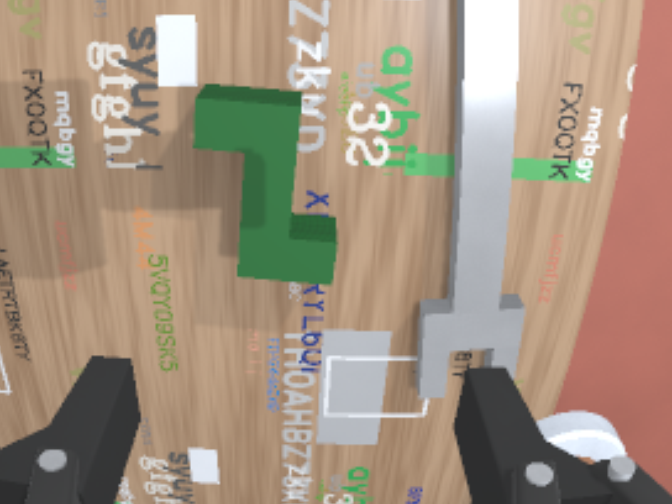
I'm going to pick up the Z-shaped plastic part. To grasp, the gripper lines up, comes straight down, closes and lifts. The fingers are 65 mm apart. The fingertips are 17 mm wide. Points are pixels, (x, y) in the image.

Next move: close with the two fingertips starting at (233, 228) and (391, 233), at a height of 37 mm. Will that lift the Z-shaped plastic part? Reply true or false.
false
